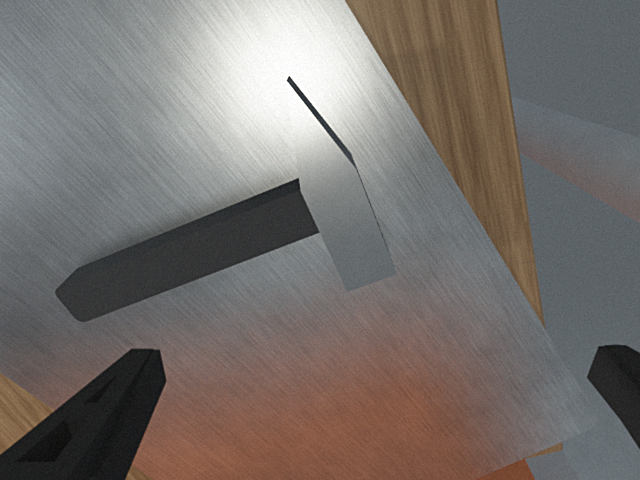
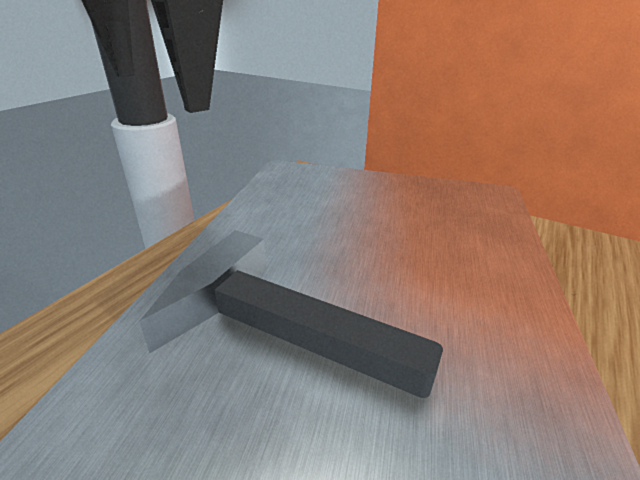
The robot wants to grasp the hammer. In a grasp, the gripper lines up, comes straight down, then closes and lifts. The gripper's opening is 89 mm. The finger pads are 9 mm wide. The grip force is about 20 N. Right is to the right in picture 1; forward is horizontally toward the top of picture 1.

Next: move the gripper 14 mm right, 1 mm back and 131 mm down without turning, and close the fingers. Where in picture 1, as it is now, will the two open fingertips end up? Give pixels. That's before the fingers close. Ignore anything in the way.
[279, 175] and [461, 175]

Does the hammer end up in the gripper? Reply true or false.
true
